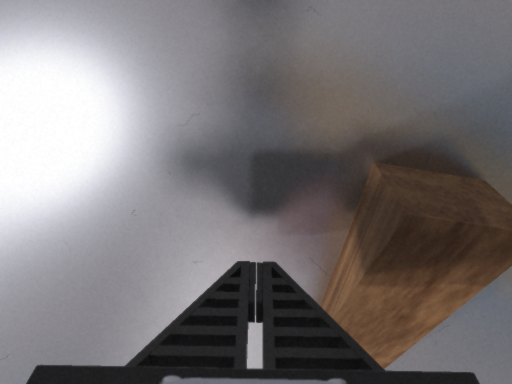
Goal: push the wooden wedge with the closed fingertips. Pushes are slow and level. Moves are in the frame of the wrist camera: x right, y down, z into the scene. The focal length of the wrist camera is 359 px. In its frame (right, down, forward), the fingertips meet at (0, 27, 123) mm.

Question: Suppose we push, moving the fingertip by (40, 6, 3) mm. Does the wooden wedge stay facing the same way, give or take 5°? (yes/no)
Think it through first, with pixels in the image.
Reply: The push goes from (256, 271) to (370, 286).
In the image, it goes mostly right.
The center of mass is at (398, 276). Projected to the push's height, it's at (405, 292).
The push's line passes through the center of mass.
Pushing right, through the center of mass, slides it with almost no turn.
Answer: yes

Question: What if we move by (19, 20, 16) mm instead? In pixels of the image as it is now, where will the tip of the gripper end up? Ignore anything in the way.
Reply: (306, 314)

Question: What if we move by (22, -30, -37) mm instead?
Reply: (347, 180)

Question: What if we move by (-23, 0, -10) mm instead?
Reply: (183, 279)

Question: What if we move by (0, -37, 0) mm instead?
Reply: (256, 164)

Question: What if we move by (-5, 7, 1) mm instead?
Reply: (242, 292)

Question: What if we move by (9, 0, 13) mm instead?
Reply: (280, 264)
